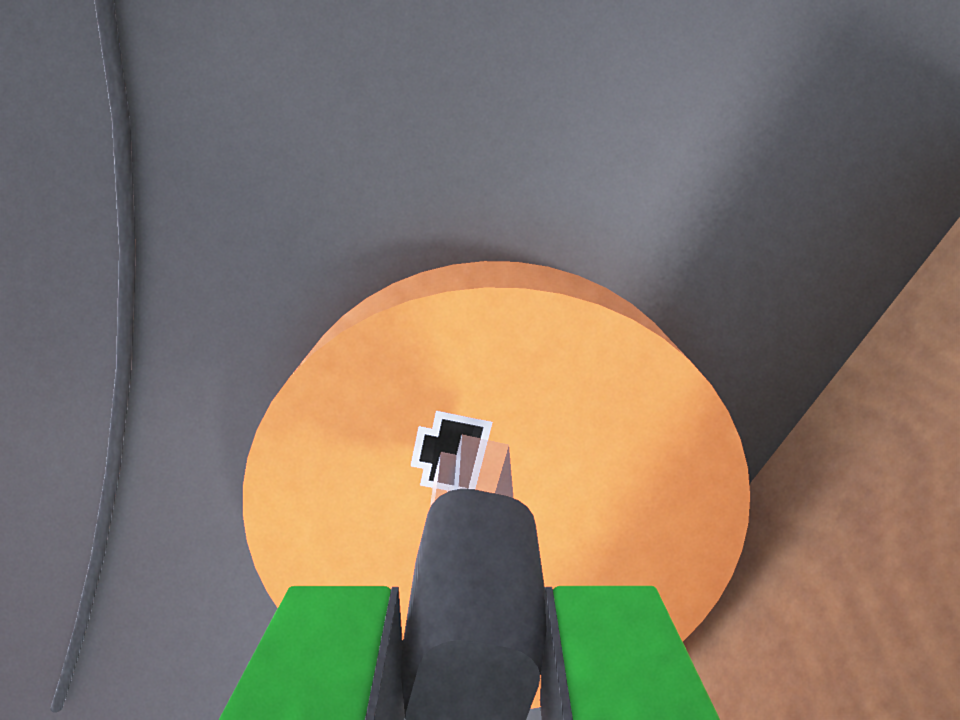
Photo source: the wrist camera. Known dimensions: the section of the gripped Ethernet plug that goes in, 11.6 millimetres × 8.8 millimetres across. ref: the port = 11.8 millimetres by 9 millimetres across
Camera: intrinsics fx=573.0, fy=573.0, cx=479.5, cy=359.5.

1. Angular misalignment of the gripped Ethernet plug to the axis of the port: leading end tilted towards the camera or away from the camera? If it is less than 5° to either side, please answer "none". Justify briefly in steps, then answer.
Leading end at (475, 474)
30 mm back along its center line: (472, 654)
If it were straight, that would be at (472, 653)
The difference has a component of 0.5 px away from the camera
At about 8.18 px/mm, that's 0.5 / 8.18 = 0.1 mm
Its back end leans asin(0.1 / 30) = 0° that way
Final answer: none

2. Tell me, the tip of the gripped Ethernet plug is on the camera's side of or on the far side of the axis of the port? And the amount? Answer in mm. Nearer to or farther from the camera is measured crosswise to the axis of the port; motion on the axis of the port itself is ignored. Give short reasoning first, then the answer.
Leading end at (475, 474), port at (455, 454)
Gap along the axis ≈ 12.5 mm
Pushed straight in, it lands at (476, 431)
Its miss has a component of 23.7 px towards the camera
Scale that way ≈ 5.44 px/mm
Offset = 23.7 / 5.44 = 4.4 mm
Final answer: Camera's side, 4.4 mm

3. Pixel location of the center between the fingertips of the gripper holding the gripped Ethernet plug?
(472, 645)

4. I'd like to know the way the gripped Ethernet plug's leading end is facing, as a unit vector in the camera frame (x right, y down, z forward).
[0.00, -0.36, 0.93]
